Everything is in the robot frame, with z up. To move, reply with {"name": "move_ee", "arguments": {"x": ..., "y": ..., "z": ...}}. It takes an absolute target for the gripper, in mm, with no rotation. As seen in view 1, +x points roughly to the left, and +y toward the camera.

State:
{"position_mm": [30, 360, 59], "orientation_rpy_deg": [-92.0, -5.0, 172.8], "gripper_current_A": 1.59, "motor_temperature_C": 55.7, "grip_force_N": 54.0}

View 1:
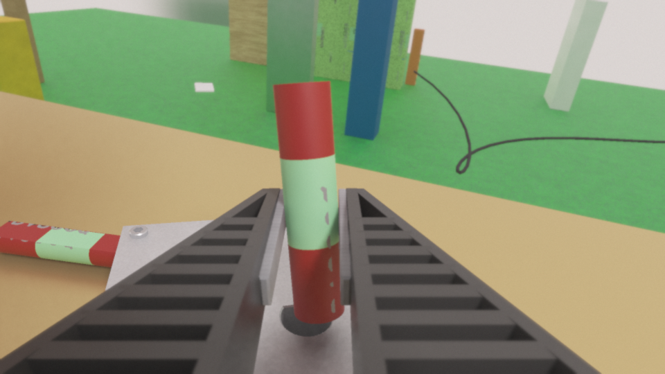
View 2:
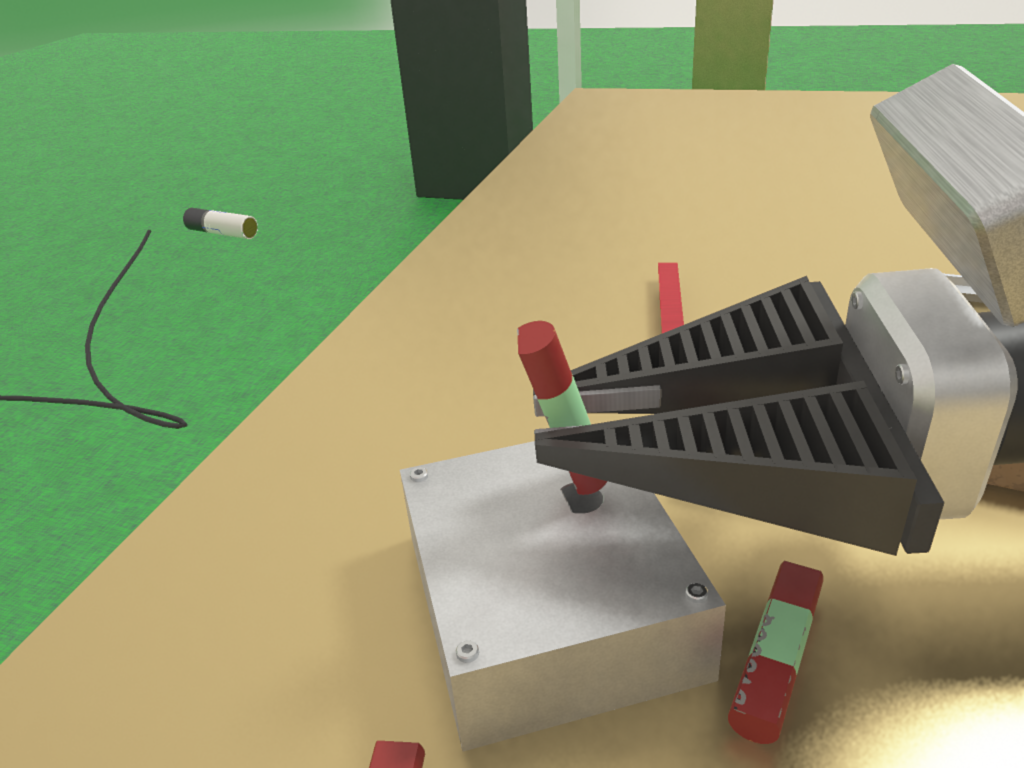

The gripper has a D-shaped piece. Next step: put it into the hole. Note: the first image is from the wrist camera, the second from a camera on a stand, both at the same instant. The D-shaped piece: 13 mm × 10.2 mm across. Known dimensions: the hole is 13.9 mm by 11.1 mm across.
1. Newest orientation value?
[-92.0, -5.0, 172.8]
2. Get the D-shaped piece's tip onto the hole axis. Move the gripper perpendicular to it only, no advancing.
{"name": "move_ee", "arguments": {"x": 33, "y": 357, "z": 59}}
